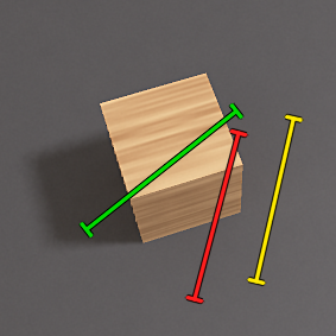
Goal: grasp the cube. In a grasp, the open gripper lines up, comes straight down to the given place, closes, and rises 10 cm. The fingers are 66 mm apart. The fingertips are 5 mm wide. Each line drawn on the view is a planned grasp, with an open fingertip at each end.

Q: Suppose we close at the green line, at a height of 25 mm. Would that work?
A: Yes.
